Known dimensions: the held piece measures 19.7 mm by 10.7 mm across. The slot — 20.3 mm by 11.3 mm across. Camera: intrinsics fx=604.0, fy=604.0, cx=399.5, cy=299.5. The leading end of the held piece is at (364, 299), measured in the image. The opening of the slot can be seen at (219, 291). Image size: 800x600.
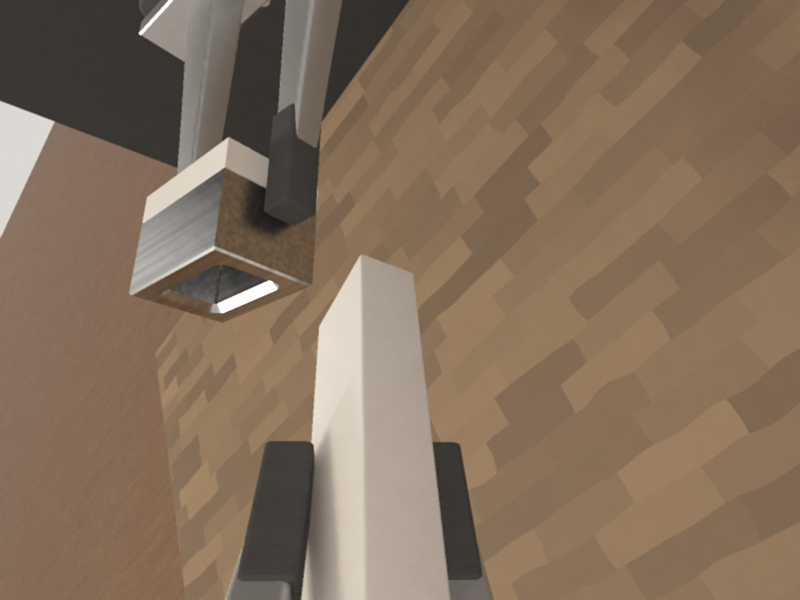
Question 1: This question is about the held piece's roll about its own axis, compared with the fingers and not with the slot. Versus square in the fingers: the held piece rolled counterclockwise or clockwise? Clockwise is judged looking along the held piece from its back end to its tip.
Clockwise

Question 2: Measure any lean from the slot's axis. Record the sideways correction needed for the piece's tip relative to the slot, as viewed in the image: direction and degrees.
Left, 2°

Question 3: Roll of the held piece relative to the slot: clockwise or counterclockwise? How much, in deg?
Counterclockwise, 20°

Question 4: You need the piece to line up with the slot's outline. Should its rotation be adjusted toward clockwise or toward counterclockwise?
It should be adjusted toward clockwise.

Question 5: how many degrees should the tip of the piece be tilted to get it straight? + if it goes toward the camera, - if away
+26°

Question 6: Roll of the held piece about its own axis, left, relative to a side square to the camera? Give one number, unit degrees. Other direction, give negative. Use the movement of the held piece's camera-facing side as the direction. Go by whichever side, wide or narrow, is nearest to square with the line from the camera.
-26

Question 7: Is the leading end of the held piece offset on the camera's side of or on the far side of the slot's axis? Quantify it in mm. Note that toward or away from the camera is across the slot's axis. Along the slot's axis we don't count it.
Camera's side, 12.7 mm

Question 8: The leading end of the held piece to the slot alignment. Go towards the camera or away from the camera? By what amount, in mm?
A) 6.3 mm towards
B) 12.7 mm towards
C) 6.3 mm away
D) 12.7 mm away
D

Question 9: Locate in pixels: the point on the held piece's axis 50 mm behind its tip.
(368, 557)

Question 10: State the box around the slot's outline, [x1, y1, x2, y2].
[167, 267, 272, 311]

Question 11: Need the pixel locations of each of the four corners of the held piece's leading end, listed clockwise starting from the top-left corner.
(362, 255), (409, 272), (366, 338), (322, 324)

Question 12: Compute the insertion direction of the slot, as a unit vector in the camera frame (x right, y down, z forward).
[0.00, -0.92, 0.39]

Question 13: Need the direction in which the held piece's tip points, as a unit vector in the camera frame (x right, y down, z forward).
[-0.05, -0.66, 0.75]

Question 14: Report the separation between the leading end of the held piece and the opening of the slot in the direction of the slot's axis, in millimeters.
4.7 mm

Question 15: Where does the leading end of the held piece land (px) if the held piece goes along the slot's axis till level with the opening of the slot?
(365, 276)

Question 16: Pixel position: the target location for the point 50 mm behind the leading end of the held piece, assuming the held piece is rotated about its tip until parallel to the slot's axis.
(357, 592)
